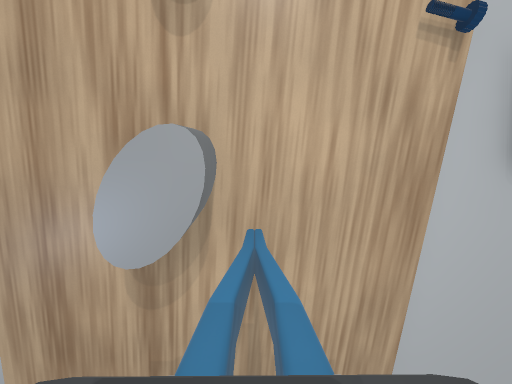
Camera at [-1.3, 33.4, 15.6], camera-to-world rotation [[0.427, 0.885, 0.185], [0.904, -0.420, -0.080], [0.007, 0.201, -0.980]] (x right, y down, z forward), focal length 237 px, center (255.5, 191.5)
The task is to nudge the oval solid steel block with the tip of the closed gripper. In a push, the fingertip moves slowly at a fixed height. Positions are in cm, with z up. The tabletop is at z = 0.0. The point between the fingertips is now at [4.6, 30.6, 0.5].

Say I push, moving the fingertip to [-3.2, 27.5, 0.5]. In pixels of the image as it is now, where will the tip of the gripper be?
[155, 156]

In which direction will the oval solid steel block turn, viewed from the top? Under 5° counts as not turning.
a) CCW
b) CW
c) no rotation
a

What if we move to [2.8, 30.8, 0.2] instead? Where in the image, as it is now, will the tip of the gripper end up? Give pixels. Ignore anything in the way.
[245, 216]

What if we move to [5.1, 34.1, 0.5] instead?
[304, 227]

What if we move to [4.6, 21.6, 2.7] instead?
[122, 315]

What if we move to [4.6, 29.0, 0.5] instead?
[232, 252]
